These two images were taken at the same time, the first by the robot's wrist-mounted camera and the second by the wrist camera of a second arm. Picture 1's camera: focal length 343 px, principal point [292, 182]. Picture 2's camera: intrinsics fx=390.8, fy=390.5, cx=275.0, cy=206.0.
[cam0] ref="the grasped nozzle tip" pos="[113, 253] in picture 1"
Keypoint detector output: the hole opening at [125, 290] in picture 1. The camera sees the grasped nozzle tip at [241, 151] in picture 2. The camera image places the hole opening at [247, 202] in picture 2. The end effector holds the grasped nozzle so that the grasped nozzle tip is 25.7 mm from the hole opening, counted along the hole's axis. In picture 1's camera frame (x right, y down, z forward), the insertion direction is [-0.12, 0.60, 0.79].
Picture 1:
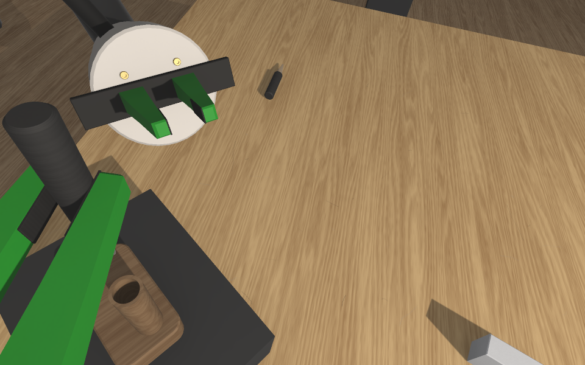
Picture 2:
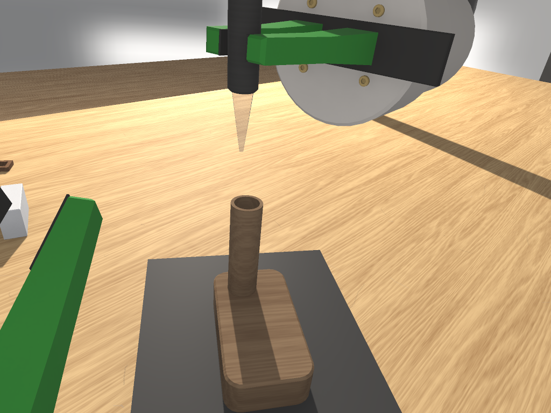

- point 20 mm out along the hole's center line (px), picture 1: [112, 272]
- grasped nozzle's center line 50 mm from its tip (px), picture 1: [61, 167]
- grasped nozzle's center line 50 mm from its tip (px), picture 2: [244, 10]
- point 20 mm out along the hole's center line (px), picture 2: [249, 160]
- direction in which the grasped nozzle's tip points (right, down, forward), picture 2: [-0.07, 0.85, 0.52]
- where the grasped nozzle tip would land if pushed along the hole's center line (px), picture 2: [238, 207]
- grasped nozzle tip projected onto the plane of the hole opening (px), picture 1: [130, 278]
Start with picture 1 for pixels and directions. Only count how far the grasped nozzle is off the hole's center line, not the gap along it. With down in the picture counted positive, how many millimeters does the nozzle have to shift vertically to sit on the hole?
6 mm
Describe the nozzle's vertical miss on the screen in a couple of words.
Too far up
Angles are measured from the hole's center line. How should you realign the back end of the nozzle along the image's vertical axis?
Tilt it down
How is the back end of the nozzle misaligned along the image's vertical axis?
Tilted up
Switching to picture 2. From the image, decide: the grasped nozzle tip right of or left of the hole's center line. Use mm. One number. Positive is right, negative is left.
-4
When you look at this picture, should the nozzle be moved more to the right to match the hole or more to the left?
right
